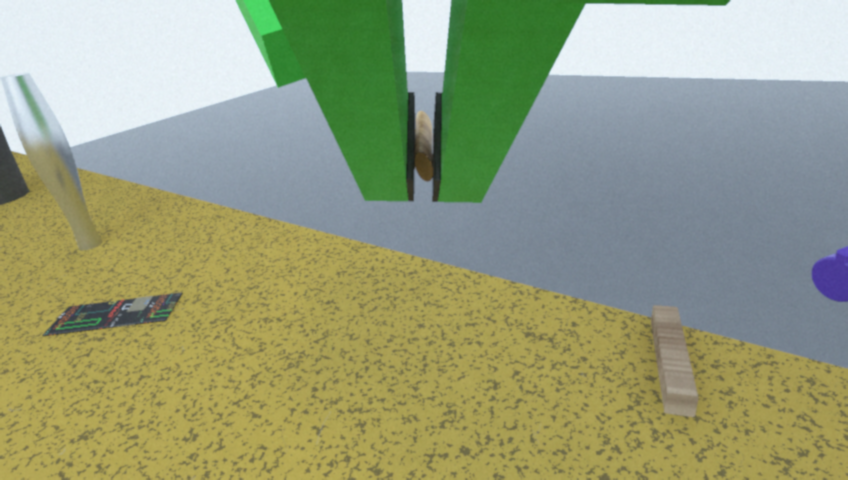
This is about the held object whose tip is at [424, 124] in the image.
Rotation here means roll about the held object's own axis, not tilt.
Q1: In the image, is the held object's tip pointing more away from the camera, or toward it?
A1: away
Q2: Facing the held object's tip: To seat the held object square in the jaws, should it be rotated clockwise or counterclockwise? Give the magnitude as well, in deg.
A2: 18° counterclockwise
